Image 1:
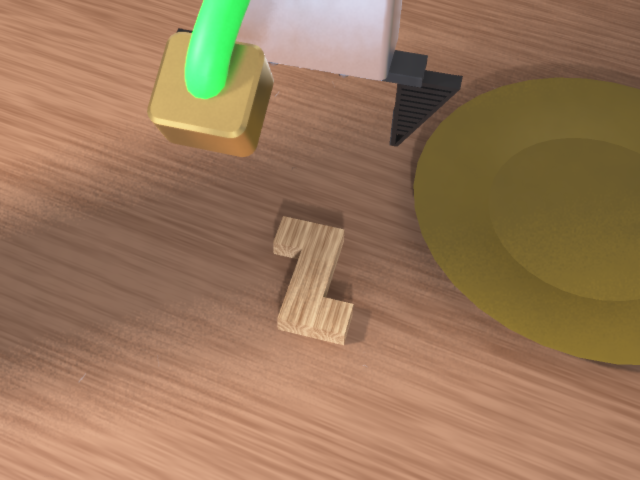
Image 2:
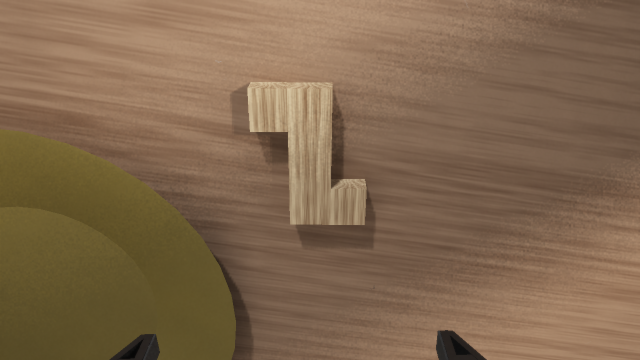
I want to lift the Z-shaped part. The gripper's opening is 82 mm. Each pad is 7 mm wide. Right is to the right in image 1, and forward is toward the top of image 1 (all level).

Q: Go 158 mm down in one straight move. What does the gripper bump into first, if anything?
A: The table
